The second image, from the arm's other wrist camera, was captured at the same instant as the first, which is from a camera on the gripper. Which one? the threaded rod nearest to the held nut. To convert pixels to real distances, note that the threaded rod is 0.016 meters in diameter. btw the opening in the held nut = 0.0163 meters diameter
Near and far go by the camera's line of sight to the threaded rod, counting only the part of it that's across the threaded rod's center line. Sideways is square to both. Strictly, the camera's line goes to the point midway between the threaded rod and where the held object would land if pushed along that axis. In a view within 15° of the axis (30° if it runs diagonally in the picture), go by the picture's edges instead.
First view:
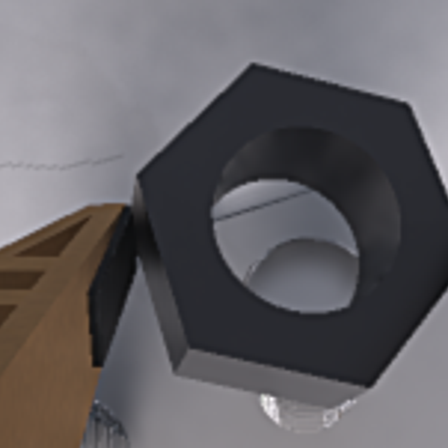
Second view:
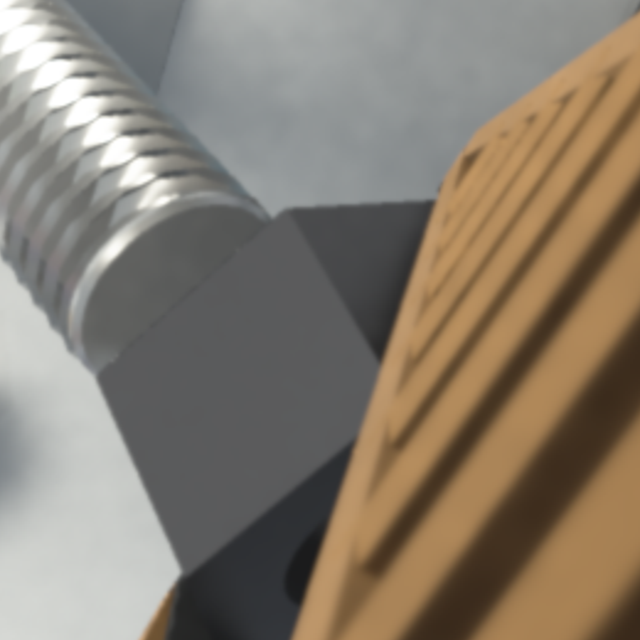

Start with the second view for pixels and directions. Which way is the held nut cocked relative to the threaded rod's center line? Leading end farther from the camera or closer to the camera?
Closer
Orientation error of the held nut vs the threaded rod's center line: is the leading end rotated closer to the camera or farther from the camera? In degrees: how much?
Closer, 5 deg
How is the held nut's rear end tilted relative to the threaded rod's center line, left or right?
Left
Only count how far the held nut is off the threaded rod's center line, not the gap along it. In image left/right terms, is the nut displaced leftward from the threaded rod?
No
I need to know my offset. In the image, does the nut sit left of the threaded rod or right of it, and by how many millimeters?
Right of it, 4.2 mm
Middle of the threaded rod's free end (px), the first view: [311, 306]
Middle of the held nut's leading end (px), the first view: [278, 259]
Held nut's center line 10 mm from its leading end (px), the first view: [299, 228]
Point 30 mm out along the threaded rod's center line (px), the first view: [318, 216]
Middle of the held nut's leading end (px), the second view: [311, 346]
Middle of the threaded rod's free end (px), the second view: [182, 297]
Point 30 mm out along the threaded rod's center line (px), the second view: [463, 632]
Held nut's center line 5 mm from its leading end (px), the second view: [347, 409]
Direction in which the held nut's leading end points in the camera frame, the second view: [-0.44, -0.71, 0.55]
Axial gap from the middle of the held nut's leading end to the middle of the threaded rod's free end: 0.92 cm
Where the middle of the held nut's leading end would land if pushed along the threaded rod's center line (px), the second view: [236, 262]
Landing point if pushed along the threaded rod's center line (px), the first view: [279, 282]
